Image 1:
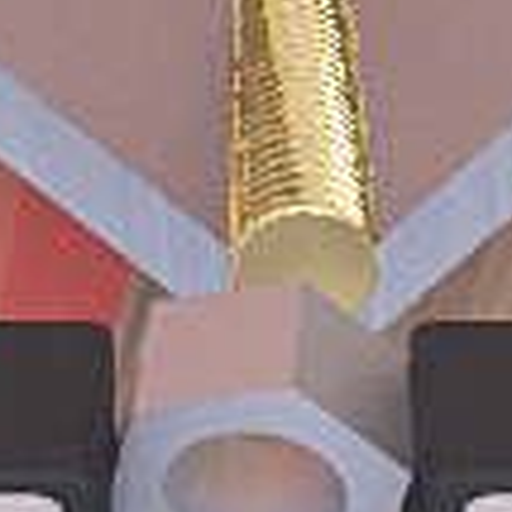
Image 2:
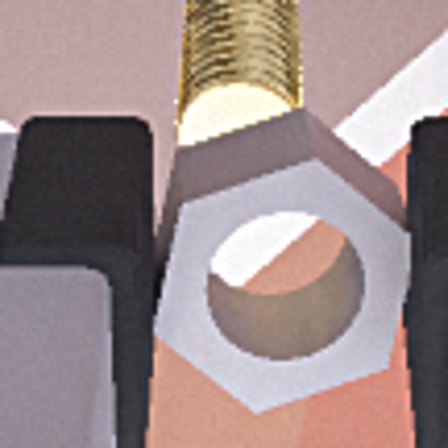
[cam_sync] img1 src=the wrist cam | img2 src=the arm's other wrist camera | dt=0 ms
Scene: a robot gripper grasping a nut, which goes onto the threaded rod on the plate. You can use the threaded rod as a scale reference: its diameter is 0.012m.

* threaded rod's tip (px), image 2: (239, 135)
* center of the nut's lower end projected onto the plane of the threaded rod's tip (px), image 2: (272, 131)
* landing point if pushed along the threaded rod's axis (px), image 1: (266, 276)
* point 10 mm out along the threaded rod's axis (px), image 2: (237, 205)

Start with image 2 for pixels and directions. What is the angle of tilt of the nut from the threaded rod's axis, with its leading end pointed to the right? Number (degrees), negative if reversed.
-5
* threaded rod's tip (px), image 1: (305, 271)
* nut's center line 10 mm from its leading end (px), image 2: (285, 286)
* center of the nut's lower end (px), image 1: (268, 380)

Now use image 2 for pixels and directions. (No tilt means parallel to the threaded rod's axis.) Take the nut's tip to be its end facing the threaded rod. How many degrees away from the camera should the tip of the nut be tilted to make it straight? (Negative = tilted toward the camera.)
-11°

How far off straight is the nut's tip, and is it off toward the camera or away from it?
11°, away from the camera
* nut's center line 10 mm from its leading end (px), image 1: (255, 493)
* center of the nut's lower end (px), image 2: (273, 225)
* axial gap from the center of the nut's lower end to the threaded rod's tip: 13.1 mm
